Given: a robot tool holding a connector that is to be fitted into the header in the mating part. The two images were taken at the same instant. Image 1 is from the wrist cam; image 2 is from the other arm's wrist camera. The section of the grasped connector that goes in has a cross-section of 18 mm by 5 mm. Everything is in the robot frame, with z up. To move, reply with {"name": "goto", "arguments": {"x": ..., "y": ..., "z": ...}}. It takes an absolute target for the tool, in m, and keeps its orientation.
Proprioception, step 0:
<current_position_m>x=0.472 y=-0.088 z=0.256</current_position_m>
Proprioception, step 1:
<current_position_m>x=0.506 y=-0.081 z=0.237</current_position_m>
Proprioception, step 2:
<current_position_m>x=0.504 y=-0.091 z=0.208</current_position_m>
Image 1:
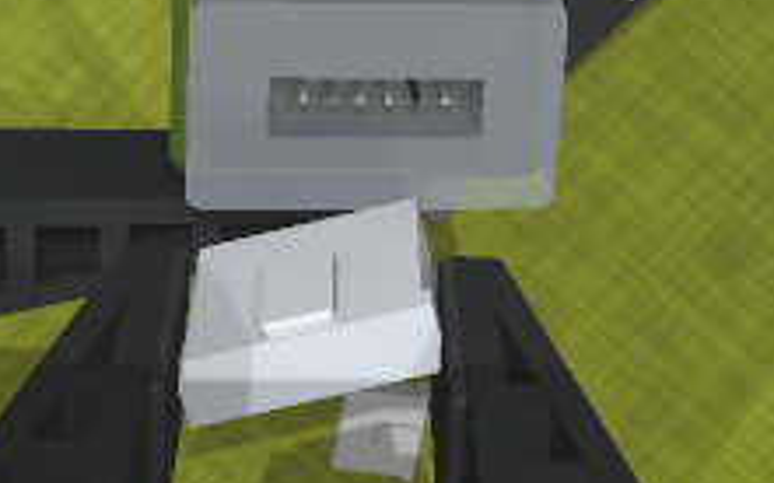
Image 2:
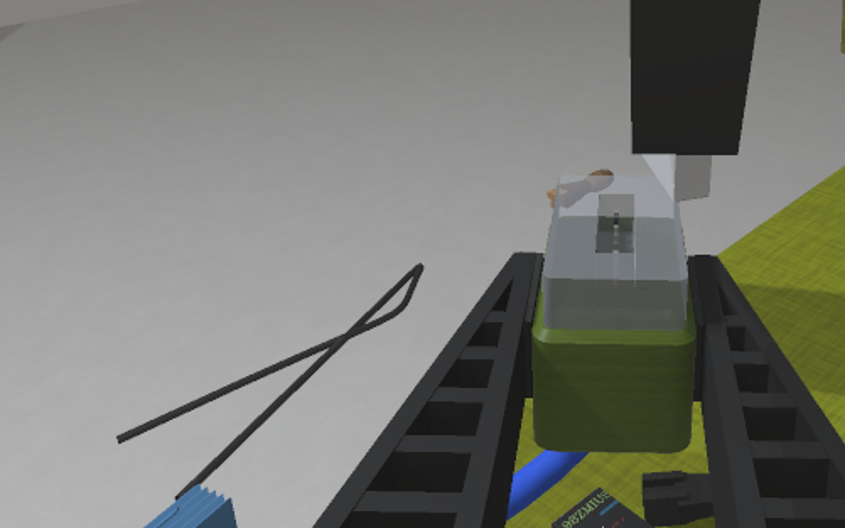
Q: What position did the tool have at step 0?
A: x=0.472 y=-0.088 z=0.256
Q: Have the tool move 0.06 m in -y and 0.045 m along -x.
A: {"name": "goto", "arguments": {"x": 0.459, "y": -0.151, "z": 0.208}}
